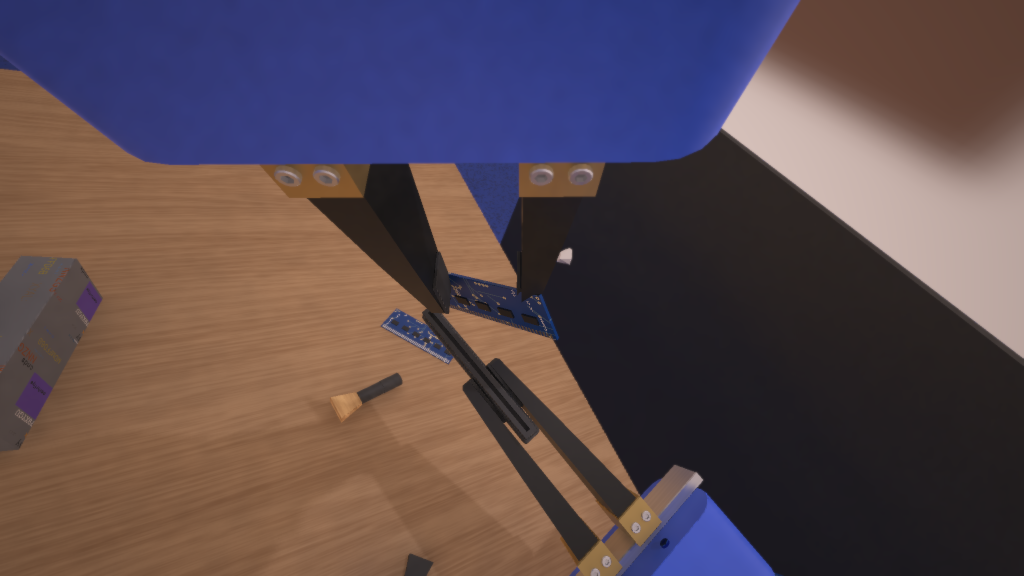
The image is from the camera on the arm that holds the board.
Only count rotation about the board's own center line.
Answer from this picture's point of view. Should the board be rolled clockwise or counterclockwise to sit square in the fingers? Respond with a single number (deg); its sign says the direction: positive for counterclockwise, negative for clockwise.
31
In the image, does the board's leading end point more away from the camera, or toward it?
Away
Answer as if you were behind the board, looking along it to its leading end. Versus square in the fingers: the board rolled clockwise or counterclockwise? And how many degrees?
31 degrees clockwise
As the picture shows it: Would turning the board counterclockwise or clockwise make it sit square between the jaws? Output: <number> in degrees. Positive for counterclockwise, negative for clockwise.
31
